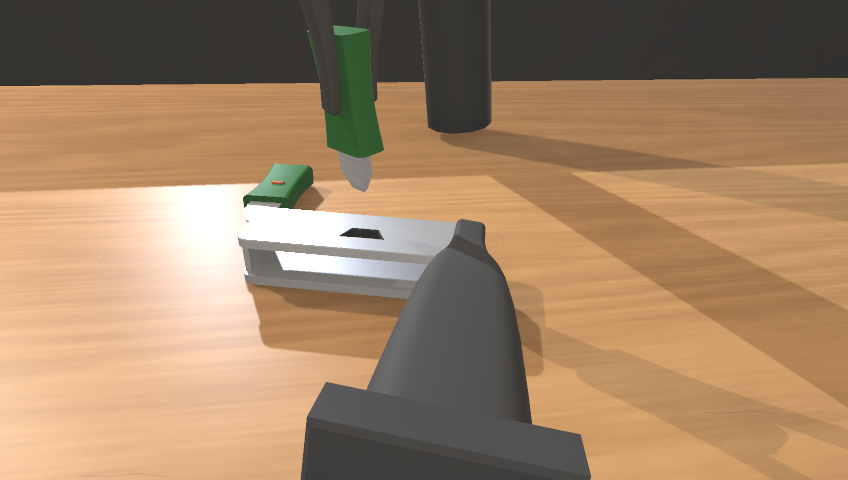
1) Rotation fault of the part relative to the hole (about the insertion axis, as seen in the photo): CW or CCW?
CW
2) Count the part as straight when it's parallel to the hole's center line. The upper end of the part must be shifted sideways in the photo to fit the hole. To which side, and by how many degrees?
Right, 6°
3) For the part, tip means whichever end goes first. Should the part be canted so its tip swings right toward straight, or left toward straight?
Left
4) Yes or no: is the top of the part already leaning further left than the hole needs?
yes
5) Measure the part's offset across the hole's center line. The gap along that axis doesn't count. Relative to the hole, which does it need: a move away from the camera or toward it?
toward
